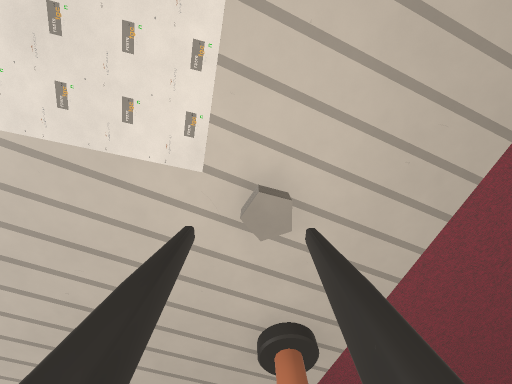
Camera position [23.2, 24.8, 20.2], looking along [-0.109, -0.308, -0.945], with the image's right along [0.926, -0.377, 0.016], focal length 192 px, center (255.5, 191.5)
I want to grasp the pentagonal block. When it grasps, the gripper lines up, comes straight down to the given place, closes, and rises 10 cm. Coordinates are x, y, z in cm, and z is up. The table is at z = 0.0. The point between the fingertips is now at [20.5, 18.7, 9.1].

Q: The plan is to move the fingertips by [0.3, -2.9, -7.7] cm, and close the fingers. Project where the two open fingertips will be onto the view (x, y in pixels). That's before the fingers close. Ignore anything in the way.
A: [230, 215] and [297, 217]

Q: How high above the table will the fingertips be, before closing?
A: 1.5 cm

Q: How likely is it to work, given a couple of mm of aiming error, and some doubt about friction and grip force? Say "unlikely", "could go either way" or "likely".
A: likely

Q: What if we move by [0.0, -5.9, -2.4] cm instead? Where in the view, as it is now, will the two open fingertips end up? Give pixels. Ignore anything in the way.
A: [235, 273] and [318, 274]

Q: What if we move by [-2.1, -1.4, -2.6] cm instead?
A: [189, 238] and [278, 239]

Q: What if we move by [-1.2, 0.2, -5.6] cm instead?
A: [198, 203] and [277, 205]
